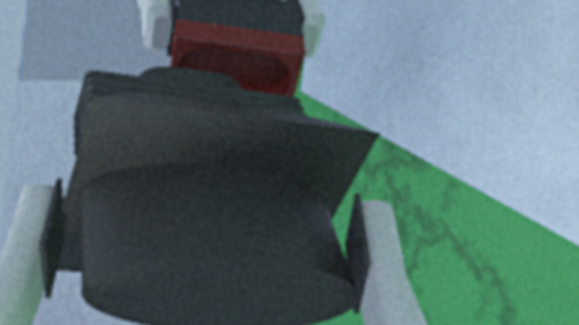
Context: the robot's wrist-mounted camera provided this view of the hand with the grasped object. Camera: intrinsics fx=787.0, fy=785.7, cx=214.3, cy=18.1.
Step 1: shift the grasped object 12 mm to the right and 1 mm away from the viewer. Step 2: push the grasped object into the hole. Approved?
No. Swing the grasped object's rear end 11 deg to the left, pivoting on its tip. Twist it 9 deg anticlockwise, as seen from its rear end. Then make that move, and push it straight in.
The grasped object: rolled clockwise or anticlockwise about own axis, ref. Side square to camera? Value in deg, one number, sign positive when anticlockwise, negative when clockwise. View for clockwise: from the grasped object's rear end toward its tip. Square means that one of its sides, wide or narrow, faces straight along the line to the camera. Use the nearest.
-25
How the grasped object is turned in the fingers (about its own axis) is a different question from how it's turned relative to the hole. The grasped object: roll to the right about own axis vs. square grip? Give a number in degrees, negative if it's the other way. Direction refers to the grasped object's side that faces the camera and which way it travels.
15
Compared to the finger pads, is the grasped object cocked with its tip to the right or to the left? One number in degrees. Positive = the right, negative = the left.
-11
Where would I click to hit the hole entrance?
(234,76)
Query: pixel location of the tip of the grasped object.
(185,92)
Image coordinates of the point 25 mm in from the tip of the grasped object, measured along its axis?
(201,168)
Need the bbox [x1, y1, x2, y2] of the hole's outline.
[176, 47, 291, 103]
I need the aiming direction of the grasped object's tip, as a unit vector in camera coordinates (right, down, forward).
[-0.16, -0.57, 0.80]
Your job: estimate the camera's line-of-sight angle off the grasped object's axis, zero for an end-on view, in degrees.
41
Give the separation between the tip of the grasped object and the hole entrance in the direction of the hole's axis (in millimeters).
9
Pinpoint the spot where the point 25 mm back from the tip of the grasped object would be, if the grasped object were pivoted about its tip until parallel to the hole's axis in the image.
(178,167)
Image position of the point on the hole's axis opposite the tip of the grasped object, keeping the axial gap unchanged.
(233,98)
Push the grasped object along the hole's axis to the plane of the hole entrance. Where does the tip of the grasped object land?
(187,70)
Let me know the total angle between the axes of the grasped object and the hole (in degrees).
11
